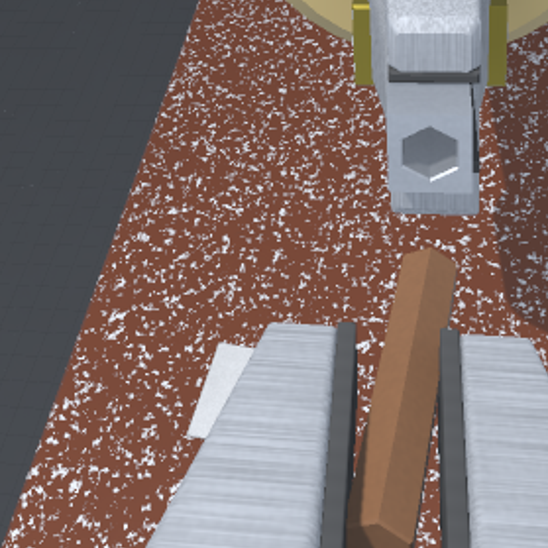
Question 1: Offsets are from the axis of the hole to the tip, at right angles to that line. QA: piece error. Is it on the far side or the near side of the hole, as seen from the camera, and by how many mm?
Far side, 7.2 mm
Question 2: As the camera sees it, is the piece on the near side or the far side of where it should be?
the far side
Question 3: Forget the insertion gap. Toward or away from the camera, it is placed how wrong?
Too far away from the camera
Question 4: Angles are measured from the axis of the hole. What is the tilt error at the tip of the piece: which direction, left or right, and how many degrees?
Right, 9°
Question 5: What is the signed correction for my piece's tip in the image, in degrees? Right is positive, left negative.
-9°
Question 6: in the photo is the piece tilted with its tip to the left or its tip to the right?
right
